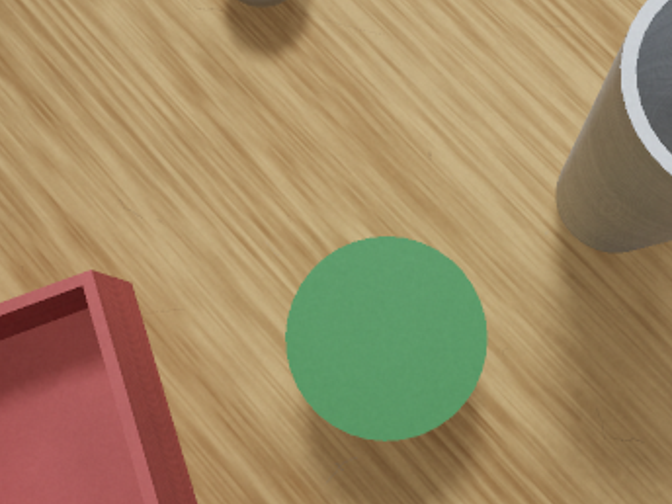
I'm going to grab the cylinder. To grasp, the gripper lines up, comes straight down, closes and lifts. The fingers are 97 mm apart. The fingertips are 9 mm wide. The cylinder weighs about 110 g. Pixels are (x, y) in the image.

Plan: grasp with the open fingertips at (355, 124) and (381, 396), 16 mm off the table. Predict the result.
A finger hits the cylinder on the way in.
